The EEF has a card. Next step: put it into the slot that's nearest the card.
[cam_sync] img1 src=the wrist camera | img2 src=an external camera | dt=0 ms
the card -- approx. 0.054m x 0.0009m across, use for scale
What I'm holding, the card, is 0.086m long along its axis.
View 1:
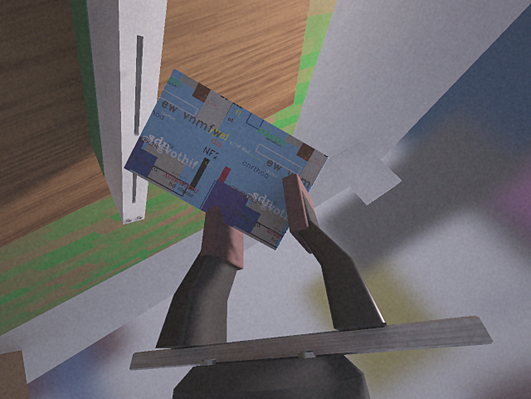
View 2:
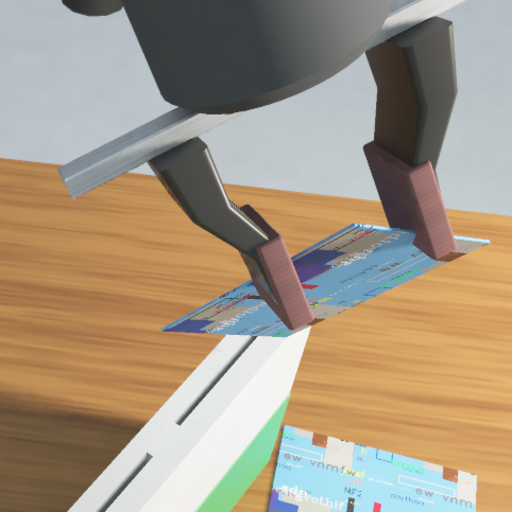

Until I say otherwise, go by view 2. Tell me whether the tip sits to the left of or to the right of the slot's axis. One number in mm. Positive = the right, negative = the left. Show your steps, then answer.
Tip at [225, 333], slot at [220, 374]
Gap along the axis ≈ 20.3 mm
Pushed straight in, it lands at [216, 371]
Its miss has a component of 4.2 px to the left
Scale that way ≈ 2.92 px/mm
Offset = 4.2 / 2.92 = 1.4 mm
Answer: -1.4
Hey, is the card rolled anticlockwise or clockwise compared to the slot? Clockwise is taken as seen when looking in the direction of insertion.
Clockwise
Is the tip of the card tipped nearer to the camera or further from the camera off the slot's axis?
Further
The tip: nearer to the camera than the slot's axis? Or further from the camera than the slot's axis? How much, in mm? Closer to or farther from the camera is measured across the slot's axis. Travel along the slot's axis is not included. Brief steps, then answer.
View 2: tip at [225, 333], slot at [220, 374]
View 1: tip at [148, 119], slot at [137, 94]
Let g be the gap along the axis, d the offset away from view 2's camera, and s the offset to the right in view 2
s ≈ -1.4 mm
In view 2 it looks 13.6 mm out along the axis: 0.65 g + 0.76 d = 13.6
In view 1 it looks 11.2 mm out along the axis: 0.58 g - 0.81 d + 0.08 s = 11.2
Solving: g = 20.3 mm, d = 0.6 mm
Answer: 0.6 mm further
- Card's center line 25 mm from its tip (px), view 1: [194, 144]
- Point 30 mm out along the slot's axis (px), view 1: [159, 132]
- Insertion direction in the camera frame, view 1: [-0.55, -0.76, 0.34]
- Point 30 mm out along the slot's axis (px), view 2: [234, 316]
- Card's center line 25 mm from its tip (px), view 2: [275, 308]
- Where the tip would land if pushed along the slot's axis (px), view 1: [134, 93]
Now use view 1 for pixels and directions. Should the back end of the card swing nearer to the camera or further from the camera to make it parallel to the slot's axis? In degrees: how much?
13° nearer
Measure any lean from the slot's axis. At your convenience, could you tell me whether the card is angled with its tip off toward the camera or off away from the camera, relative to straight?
Toward
